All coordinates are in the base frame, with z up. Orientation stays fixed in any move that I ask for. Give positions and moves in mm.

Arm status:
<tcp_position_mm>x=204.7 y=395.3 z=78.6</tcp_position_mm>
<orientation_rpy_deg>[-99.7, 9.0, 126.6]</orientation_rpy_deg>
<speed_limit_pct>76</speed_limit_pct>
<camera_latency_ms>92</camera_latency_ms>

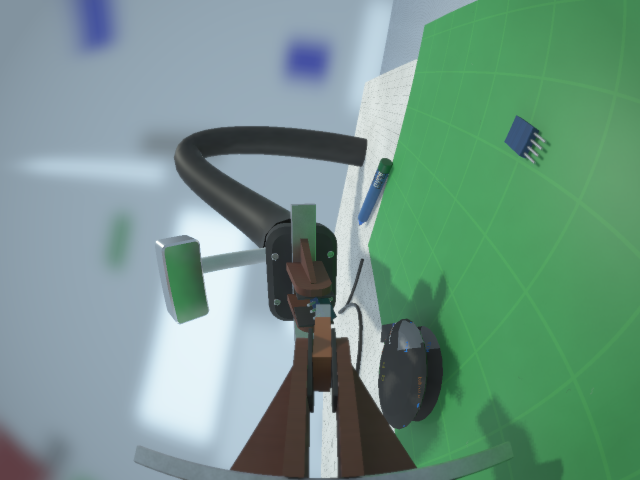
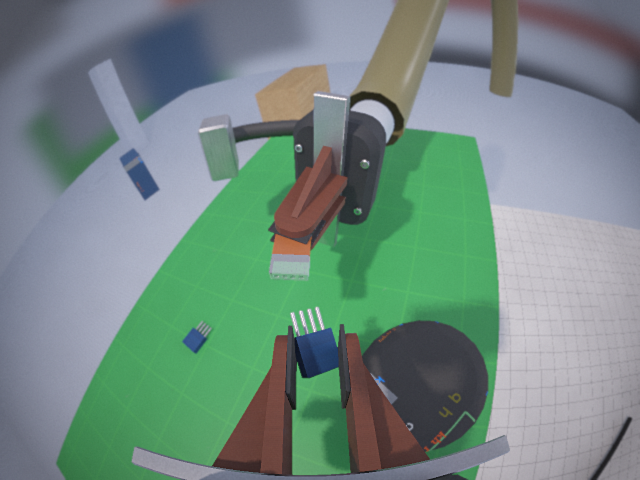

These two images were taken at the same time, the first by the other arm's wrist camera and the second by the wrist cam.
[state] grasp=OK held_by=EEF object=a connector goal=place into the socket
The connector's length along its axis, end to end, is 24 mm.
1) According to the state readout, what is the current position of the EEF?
x=204.7 y=395.3 z=78.6
